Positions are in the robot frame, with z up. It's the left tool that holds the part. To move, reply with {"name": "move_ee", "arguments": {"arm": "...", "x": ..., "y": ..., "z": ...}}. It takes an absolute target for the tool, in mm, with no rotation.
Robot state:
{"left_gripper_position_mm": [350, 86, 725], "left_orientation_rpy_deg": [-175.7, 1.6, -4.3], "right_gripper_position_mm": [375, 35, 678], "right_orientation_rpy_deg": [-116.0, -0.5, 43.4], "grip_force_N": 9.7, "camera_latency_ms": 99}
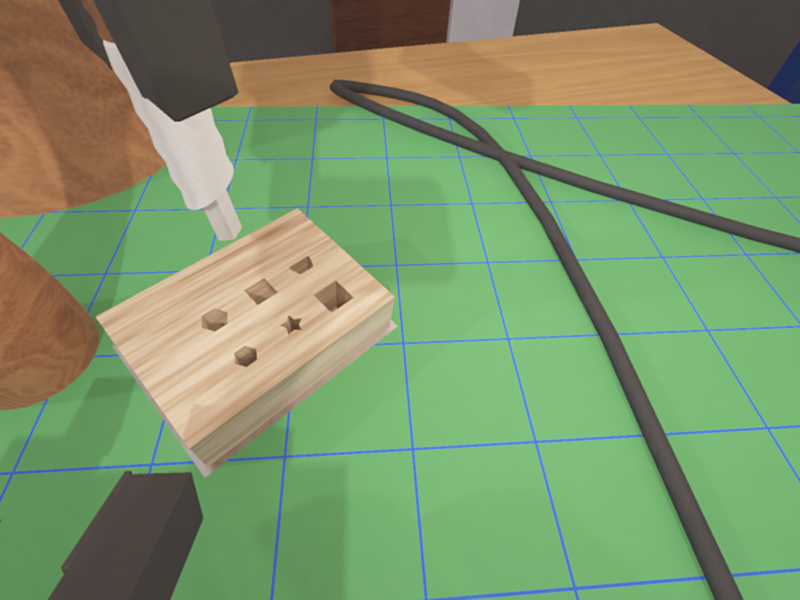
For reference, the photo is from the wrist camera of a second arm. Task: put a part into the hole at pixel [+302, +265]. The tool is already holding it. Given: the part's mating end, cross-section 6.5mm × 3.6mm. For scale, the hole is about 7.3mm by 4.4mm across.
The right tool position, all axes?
[375, 35, 678]
